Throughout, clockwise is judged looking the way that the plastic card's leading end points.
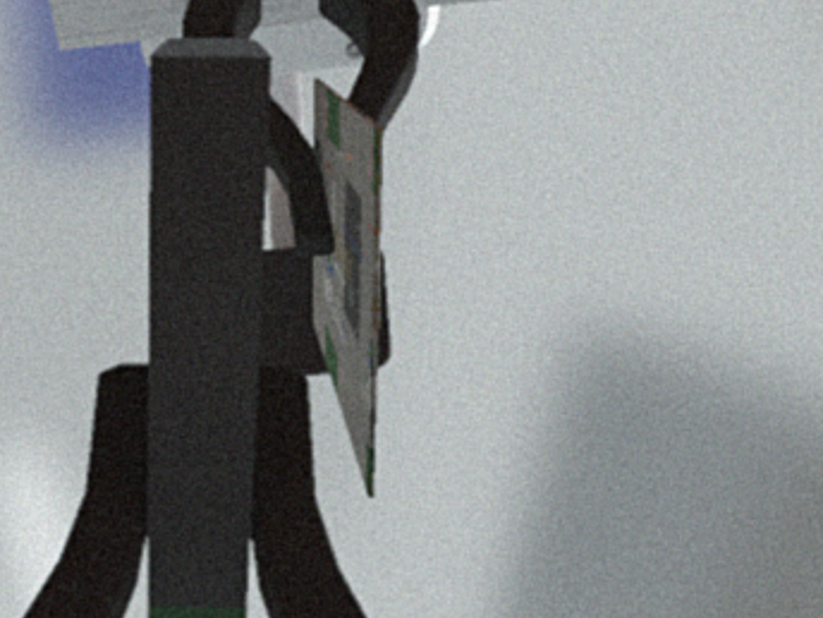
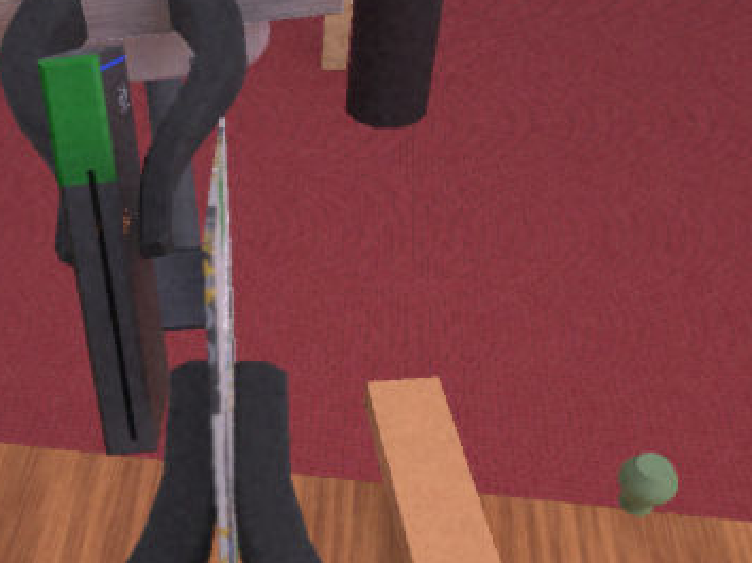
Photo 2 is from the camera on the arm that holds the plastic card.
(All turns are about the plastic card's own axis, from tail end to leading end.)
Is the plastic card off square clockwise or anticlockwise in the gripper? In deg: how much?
anticlockwise, 3.4°
